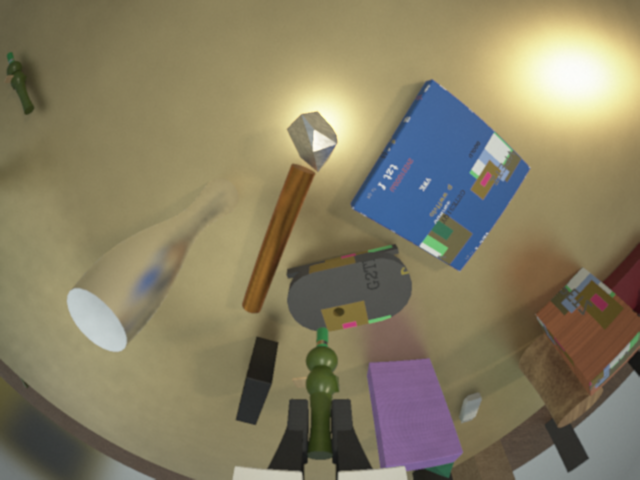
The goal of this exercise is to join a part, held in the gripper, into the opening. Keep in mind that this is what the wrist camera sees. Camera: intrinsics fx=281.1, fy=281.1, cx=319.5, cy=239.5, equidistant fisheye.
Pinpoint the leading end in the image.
[322, 331]
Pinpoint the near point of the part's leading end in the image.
[322, 327]
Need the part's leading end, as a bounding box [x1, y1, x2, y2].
[316, 327, 328, 335]
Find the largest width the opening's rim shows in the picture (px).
12 px
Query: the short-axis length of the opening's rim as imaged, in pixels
9 px
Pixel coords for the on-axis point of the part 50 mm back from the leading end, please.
[320, 423]
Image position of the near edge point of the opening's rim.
[338, 307]
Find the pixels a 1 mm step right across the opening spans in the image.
1.8
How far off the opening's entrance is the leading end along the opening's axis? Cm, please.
1.99 cm
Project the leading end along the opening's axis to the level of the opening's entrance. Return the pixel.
[322, 306]
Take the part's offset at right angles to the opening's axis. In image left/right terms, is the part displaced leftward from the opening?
Yes
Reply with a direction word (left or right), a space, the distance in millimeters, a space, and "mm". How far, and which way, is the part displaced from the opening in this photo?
left 8.8 mm
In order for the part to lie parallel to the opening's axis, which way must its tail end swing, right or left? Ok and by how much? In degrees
right, 1°
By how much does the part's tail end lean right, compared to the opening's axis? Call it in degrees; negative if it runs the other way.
-1
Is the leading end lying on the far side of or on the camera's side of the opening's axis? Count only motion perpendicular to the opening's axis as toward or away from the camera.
camera's side
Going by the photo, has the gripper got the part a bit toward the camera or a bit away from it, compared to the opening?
A bit toward the camera, 4.7 mm.
